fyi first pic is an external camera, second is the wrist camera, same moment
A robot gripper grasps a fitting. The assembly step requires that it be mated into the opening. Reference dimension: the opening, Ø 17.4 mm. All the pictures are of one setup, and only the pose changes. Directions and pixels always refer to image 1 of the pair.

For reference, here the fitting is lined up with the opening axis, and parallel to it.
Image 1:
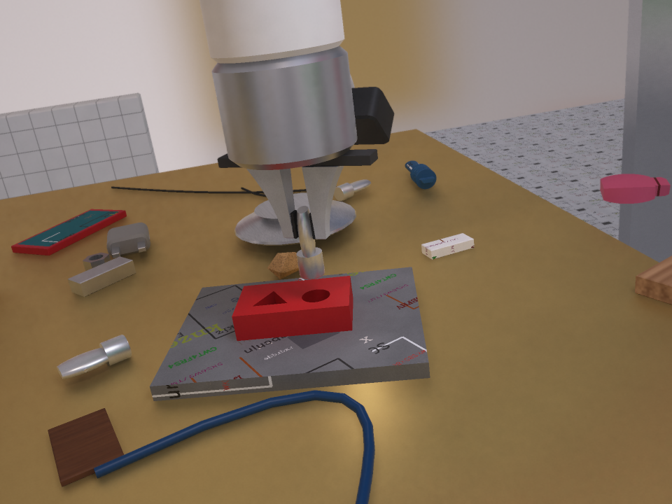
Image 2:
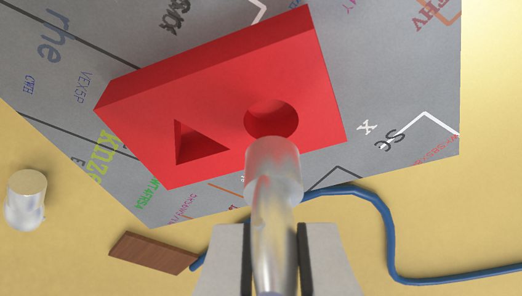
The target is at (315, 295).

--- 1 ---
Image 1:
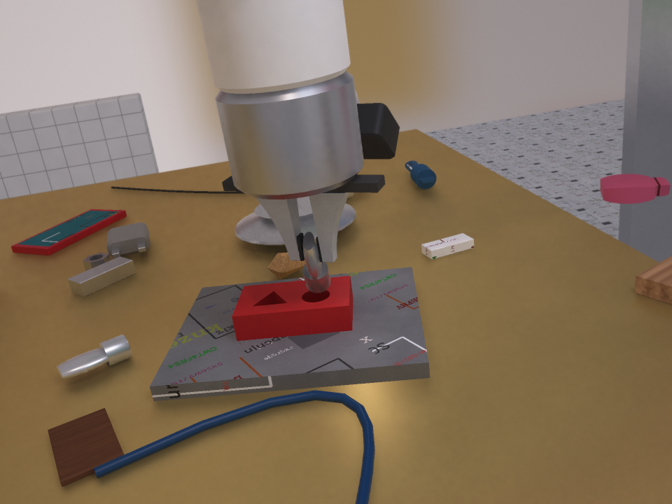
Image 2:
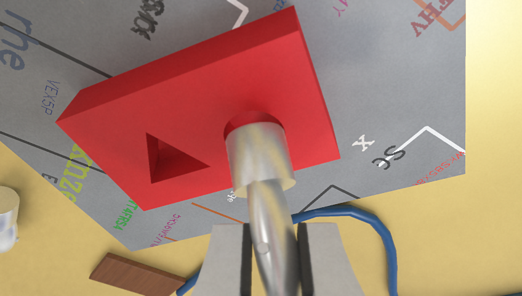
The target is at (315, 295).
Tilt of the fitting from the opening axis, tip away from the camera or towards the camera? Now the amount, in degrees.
29° away
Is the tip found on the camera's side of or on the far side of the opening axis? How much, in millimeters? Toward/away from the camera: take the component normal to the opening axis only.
4 mm to the far side
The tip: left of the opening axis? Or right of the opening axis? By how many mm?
3 mm right

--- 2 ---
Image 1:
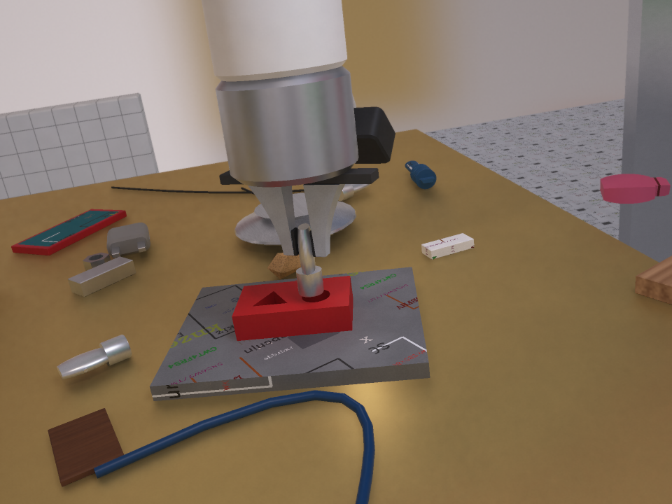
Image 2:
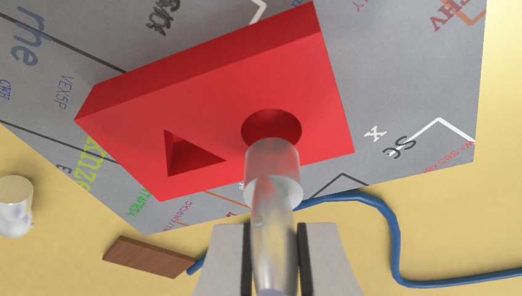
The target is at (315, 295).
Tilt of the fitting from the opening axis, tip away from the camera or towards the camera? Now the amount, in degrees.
3° towards
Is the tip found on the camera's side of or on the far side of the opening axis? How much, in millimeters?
4 mm to the camera's side
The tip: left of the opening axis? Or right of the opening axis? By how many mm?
2 mm left

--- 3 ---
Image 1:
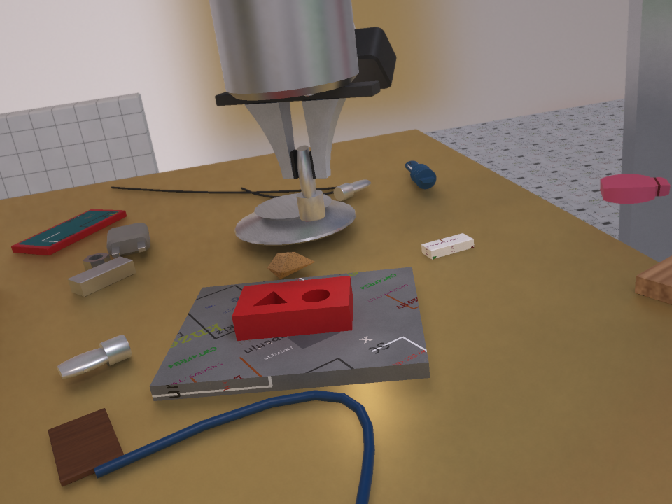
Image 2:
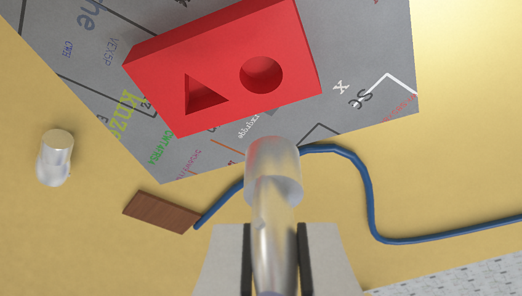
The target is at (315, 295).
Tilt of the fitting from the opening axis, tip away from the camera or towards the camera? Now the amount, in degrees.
0°
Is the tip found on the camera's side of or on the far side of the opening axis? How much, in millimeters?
3 mm to the far side
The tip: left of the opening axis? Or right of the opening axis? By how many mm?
5 mm right

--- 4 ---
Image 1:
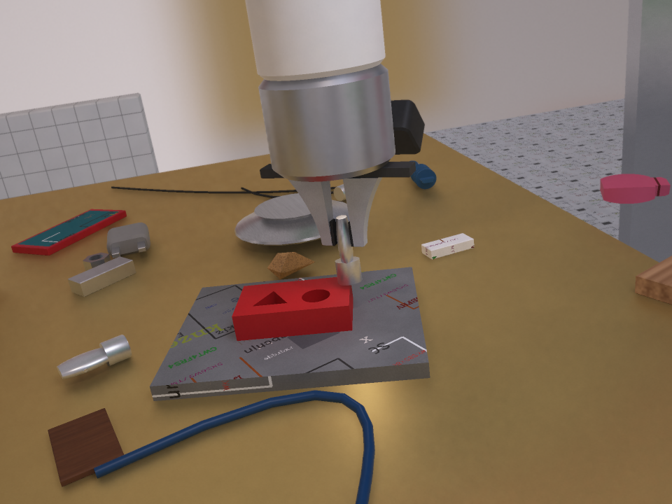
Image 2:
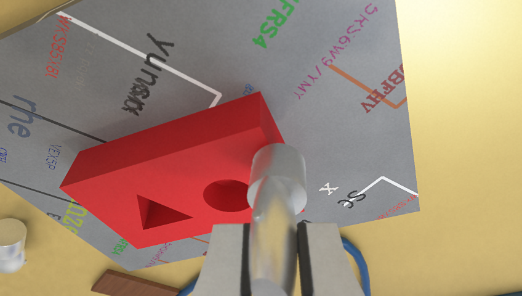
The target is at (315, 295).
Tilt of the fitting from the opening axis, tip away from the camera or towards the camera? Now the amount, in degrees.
9° towards
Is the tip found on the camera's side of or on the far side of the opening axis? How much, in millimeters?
9 mm to the far side
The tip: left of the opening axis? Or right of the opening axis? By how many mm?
22 mm right
